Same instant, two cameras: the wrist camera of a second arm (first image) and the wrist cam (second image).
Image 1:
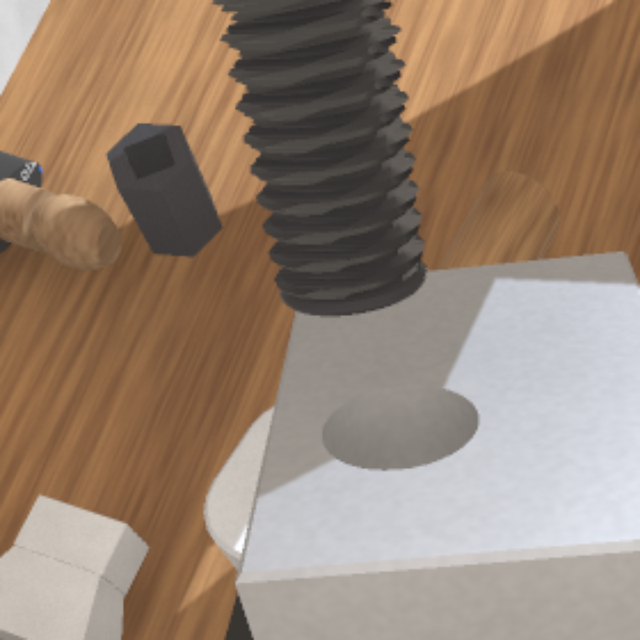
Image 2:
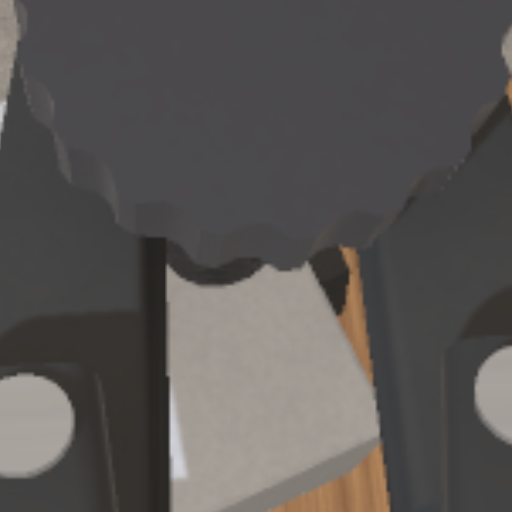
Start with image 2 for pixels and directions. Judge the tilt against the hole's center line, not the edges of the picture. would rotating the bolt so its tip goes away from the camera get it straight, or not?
no

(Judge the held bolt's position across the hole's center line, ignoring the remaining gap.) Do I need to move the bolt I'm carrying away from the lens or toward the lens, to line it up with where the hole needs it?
I need to move it away from the lens.

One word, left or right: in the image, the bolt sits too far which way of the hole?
right

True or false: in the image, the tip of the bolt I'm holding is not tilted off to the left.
False

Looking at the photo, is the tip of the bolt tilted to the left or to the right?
To the left.

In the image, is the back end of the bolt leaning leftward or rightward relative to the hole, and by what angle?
Rightward, 2°
